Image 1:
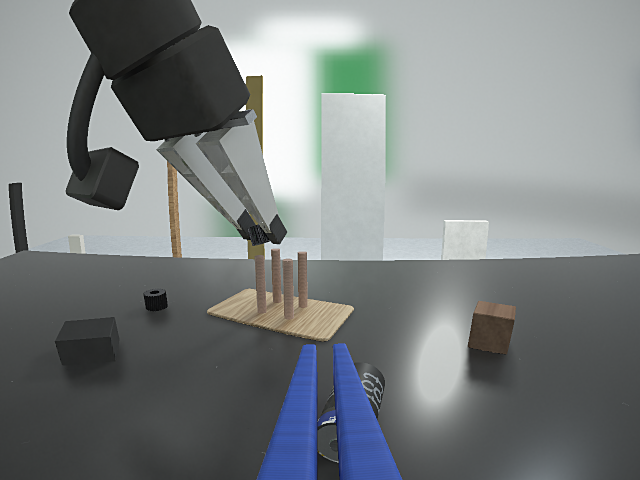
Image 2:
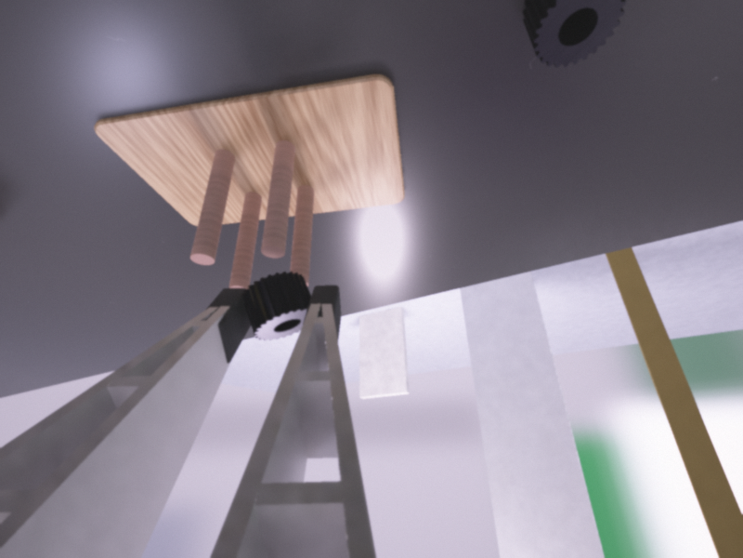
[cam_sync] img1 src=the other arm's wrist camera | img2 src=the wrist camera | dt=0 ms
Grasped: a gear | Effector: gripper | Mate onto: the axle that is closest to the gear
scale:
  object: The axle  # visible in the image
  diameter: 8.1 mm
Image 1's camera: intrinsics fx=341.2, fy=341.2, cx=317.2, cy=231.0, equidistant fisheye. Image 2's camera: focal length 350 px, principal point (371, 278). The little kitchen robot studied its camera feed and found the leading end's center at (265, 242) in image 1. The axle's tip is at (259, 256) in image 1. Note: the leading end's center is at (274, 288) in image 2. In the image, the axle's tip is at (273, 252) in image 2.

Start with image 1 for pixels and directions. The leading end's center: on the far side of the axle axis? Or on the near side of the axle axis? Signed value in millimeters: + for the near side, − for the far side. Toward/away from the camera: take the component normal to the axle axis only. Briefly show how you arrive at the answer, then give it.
Image 1: leading end at (265, 242), axle at (259, 256)
Image 2: leading end at (274, 288), axle at (273, 252)
Let g be the gap along the axis, d the offset away from image 1's camera, and s the offset to the right in image 1
s ≈ 5.2 mm
In image 1 it looks 11.6 mm out along the axis: 0.97 g + 0.25 d = 11.6
In image 2 it looks 1.9 mm across the axis (right is positive): 0.86 d - 0.52 s = 1.9
Solving: g = 10.6 mm, d = 5.4 mm
So: -5.4

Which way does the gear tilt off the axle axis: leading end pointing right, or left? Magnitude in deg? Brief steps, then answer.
Leading end at (265, 242)
10 mm back along its center line: (261, 230)
If it were straight, that would be at (264, 230)
The difference has a component of 3.1 px left
At about 1.19 px/mm, that's 3.1 / 1.19 = 2.6 mm
Its back end leans asin(2.6 / 10) = 15° that way, so its leading end points right
So: Right, 15°

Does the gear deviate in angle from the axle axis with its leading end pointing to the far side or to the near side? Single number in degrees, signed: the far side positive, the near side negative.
-17

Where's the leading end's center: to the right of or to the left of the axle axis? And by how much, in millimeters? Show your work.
Leading end at (265, 242), axle at (259, 256)
Gap along the axis ≈ 10.6 mm
Pushed straight on, it lands at (265, 254)
Its miss has a component of 6.2 px right
Scale that way ≈ 1.19 px/mm
Offset = 6.2 / 1.19 = 5.2 mm
So: Right, 5.2 mm

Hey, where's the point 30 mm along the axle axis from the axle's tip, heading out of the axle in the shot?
(258, 220)

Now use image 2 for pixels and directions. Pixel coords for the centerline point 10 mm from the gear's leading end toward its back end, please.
(283, 313)

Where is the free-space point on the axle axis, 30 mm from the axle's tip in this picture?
(263, 334)

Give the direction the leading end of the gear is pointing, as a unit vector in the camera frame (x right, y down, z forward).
[-0.40, -0.84, 0.38]

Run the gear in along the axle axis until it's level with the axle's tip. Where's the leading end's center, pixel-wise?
(277, 262)
